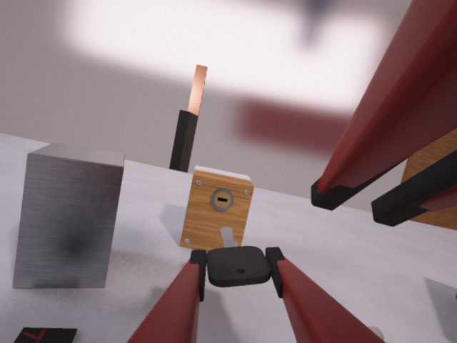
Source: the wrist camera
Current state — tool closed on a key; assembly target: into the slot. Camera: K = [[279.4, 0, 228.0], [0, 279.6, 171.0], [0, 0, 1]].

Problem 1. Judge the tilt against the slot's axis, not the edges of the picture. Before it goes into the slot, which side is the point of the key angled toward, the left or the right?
It's angled toward the left.

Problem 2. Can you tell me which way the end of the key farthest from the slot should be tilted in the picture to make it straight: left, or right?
Left

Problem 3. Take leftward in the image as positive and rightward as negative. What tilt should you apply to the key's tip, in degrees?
-5°

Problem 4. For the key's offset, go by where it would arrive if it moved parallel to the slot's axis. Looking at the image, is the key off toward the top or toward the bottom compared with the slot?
It's off toward the bottom of the image.

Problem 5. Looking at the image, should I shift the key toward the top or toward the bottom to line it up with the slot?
Shift it toward the top of the image.

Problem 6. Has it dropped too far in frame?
Yes

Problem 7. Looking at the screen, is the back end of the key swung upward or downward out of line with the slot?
downward

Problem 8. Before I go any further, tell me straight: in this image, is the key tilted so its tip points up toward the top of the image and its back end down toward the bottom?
Yes

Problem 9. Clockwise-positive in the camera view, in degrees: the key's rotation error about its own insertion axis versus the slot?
-13°

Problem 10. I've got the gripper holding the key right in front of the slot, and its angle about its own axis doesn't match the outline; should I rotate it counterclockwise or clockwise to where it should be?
Rotate it 13° clockwise.

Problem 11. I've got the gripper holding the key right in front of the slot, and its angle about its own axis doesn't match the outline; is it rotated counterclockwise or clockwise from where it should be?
It's rotated 13° counterclockwise from where it should be.
